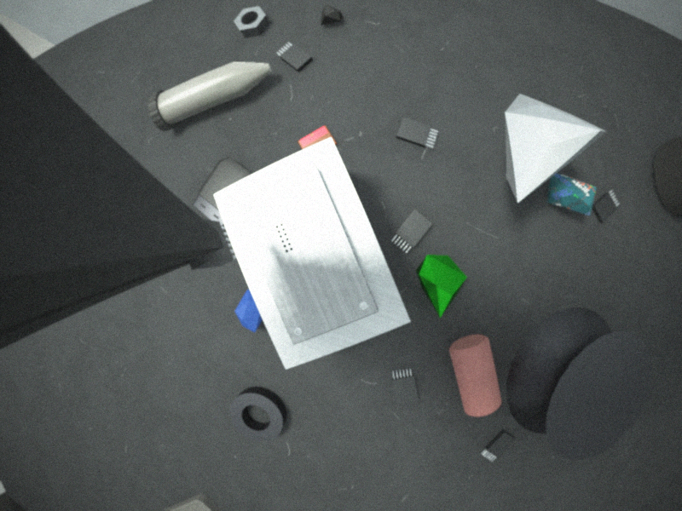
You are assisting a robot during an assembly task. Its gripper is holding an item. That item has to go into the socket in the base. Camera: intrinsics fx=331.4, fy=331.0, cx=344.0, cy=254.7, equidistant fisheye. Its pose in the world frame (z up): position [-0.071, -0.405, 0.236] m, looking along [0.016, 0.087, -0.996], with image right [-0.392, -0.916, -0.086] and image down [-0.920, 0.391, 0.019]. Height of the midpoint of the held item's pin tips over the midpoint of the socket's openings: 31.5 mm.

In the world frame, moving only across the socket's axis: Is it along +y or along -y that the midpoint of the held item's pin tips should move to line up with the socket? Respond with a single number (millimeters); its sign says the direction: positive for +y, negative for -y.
-15

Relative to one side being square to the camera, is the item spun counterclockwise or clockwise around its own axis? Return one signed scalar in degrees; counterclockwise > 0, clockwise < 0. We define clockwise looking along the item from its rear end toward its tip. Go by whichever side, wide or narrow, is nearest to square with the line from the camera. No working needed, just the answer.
24

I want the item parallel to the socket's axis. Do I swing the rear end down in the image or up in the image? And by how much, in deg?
Can't tell exactly from this view: probably between 10 deg up and 22 deg down. I'd look again from closer, or from another side.

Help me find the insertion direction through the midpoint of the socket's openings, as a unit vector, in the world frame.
[0.00, 0.00, -1.00]

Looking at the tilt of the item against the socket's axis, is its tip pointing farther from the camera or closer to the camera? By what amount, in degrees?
Hard to tell from this view: somewhere between 12 deg closer and 19 deg farther. I'd look again from closer, or from another side.

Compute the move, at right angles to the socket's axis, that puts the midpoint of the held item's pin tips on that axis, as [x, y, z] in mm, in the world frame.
[-3.1, -15.3, 0.0]

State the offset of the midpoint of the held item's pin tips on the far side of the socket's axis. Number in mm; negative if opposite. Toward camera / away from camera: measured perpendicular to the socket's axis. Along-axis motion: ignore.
15

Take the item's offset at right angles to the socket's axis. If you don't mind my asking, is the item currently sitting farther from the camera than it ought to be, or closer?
farther

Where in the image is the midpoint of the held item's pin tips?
(227, 243)

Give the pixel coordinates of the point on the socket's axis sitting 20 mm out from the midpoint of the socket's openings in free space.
(271, 236)

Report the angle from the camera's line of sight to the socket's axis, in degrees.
15 deg

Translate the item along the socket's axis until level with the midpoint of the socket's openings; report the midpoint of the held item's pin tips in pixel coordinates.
(254, 244)

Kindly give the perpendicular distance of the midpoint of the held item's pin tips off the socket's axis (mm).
16 mm
